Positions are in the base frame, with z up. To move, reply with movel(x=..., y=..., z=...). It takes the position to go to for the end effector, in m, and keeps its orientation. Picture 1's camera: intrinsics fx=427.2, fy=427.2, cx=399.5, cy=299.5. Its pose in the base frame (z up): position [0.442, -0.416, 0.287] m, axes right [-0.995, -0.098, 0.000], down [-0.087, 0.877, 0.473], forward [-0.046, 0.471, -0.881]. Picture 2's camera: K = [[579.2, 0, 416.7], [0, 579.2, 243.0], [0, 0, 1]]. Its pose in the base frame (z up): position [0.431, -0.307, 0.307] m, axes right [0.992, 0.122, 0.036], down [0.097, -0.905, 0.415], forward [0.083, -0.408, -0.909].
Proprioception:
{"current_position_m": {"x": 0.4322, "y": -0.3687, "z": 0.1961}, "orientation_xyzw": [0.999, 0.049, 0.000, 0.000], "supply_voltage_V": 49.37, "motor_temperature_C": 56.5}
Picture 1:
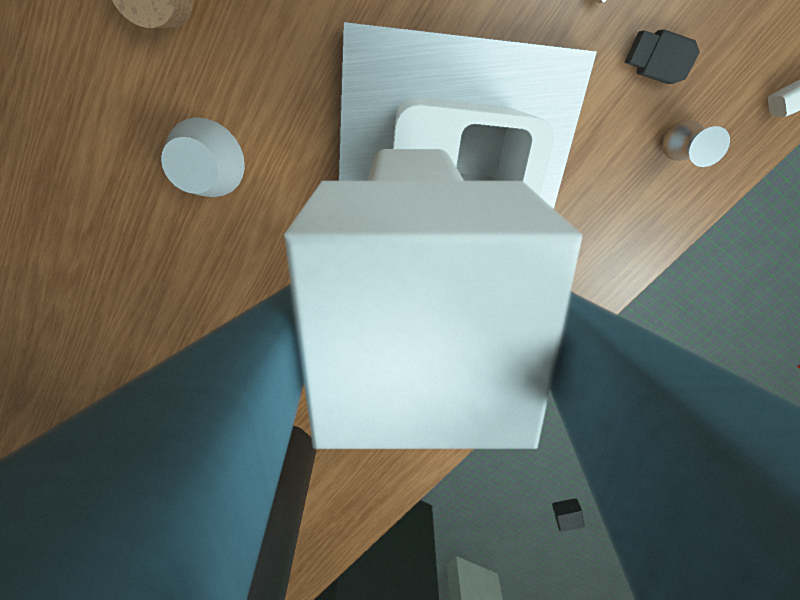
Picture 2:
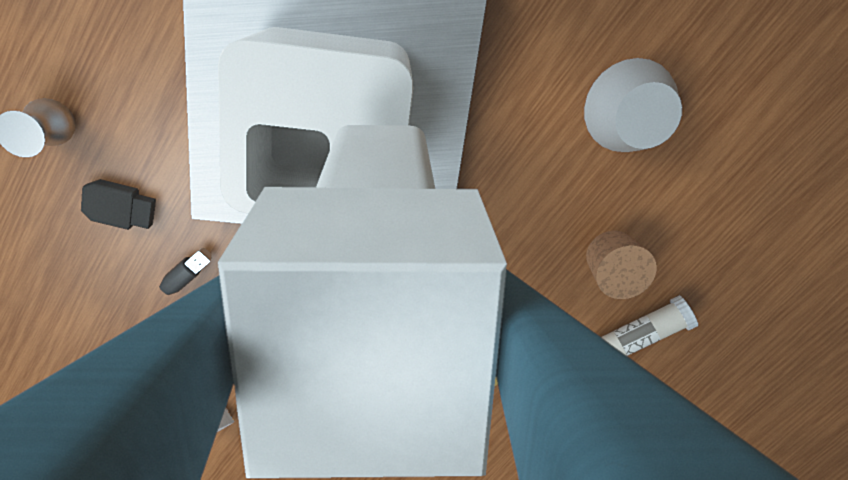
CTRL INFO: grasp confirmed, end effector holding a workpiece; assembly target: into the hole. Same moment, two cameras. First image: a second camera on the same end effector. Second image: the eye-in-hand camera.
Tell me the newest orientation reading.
[0.999, 0.049, 0.000, 0.000]
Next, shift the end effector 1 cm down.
movel(x=0.4322, y=-0.3687, z=0.1861)
